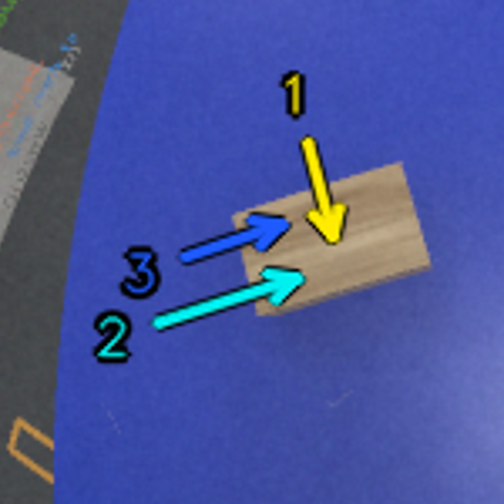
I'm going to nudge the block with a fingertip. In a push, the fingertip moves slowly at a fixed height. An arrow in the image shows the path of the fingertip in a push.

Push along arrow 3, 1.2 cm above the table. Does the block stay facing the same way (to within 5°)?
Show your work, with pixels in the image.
The push goes from (185, 257) to (281, 224).
In the image, it goes mostly right.
The center of mass is at (334, 242).
The push's line passes above the center of mass.
Pushing right, above the center of mass, turns it clockwise.
Answer: No
